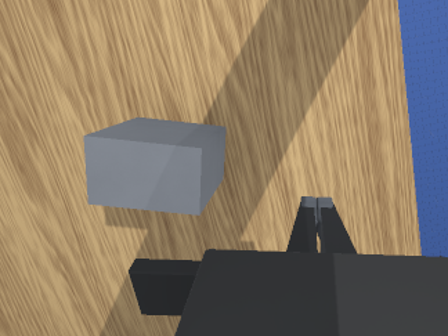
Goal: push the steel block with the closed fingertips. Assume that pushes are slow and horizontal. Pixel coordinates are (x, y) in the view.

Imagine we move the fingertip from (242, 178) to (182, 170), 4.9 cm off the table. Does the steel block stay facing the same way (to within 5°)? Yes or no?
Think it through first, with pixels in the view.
In the view, it goes mostly left.
The center of mass is at (165, 160). Projected to the push's height, it's at (157, 166).
The push's line passes through the center of mass.
Pushing left, through the center of mass, slides it with almost no turn.
Answer: Yes
